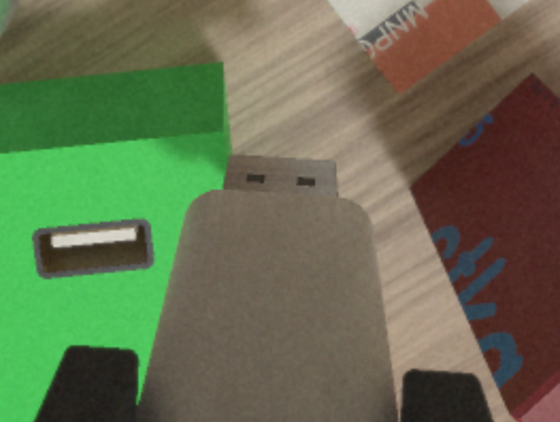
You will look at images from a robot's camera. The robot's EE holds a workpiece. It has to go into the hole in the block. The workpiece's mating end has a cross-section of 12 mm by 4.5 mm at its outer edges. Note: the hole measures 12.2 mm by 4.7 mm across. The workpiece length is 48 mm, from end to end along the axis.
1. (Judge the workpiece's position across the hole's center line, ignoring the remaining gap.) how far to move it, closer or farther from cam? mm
farther, 11.5 mm

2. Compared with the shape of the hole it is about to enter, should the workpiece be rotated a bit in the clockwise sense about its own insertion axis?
No

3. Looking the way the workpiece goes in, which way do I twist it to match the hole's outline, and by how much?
Counterclockwise, 8°

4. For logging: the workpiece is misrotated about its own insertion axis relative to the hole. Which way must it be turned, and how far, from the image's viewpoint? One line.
counterclockwise 8 degrees

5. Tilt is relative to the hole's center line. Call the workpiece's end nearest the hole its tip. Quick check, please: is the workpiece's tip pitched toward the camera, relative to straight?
Yes

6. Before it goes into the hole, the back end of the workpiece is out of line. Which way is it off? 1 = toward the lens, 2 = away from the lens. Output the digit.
2

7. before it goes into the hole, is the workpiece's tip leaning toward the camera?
yes

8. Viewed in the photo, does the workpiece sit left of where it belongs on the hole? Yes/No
No

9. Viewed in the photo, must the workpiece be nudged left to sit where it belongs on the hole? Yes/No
Yes

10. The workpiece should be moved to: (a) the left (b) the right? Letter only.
a

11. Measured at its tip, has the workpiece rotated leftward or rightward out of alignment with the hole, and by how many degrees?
Rightward, 5°

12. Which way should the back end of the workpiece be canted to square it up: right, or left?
It should be canted right.

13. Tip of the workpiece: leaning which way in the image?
Right
